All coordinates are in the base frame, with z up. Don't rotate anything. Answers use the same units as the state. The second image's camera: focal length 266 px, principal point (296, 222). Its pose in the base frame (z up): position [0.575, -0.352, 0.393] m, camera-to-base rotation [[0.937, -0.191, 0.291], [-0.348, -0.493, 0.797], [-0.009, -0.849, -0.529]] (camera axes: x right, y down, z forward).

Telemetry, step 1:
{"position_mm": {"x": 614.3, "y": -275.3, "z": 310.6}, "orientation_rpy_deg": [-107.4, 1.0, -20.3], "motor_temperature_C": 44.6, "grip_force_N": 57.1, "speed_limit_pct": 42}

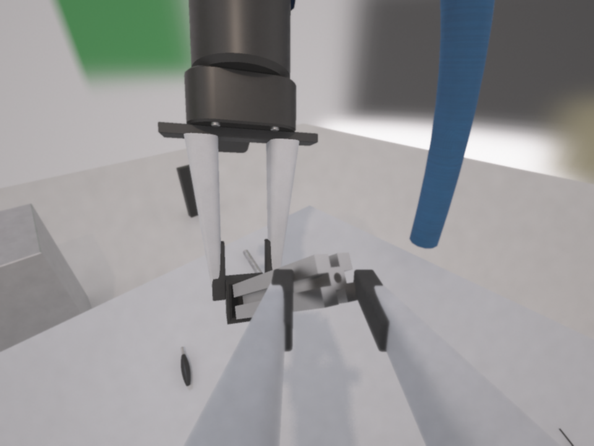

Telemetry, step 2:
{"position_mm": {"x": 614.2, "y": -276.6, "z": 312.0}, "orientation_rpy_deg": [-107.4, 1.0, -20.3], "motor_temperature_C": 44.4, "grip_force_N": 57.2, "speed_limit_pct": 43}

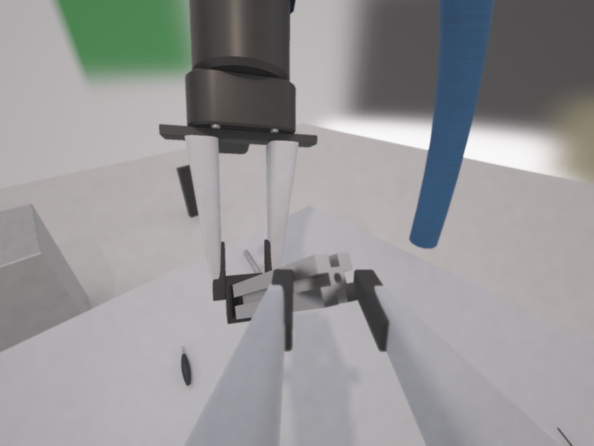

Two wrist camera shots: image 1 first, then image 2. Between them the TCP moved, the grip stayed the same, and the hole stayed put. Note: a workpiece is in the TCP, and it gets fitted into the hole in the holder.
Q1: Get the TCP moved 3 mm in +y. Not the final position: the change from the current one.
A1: {"x": 0.0, "y": 3.0, "z": 0.0}
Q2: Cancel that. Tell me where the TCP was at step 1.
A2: {"x": 614.3, "y": -275.3, "z": 310.6}
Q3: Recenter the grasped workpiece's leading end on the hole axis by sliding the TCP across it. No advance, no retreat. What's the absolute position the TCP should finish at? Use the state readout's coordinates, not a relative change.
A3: {"x": 613.8, "y": -278.3, "z": 309.2}
